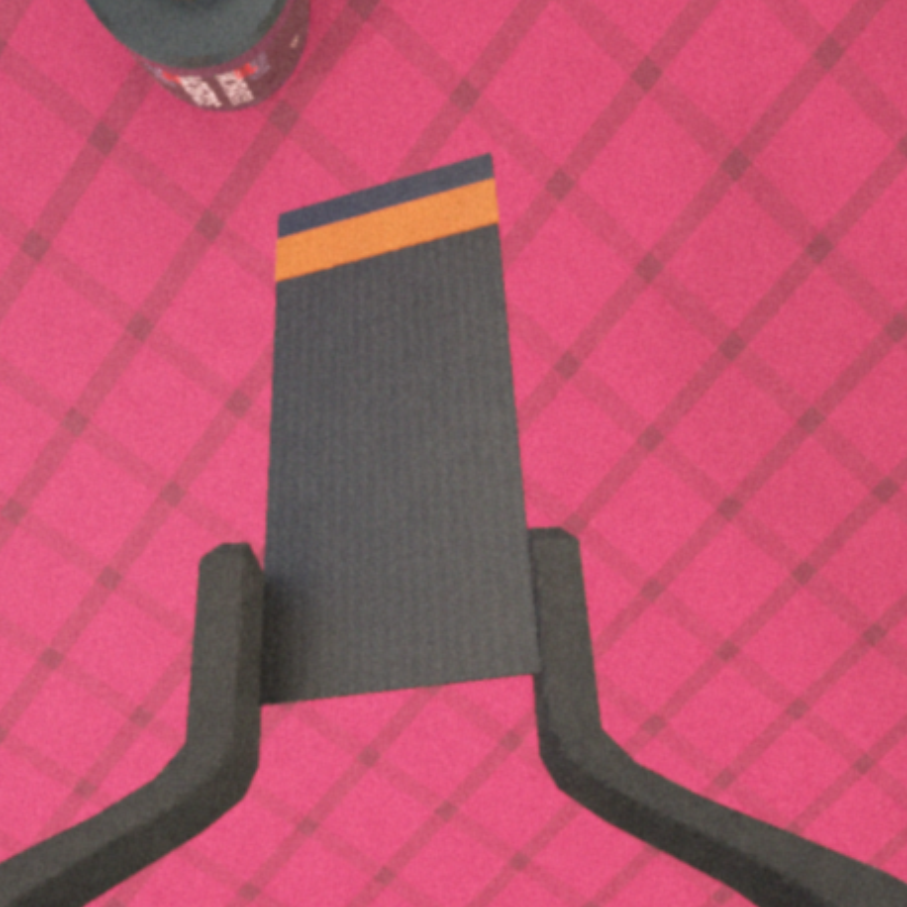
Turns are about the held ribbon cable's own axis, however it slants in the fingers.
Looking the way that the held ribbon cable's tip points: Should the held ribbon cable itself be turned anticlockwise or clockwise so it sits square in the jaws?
clockwise
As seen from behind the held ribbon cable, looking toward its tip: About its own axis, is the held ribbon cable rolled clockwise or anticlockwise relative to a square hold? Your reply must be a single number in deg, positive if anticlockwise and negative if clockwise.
14
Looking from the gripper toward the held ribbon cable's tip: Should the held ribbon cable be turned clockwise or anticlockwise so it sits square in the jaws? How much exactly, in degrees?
clockwise, 14°
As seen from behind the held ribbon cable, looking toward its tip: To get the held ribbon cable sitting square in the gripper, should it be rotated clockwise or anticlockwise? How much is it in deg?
clockwise, 14°
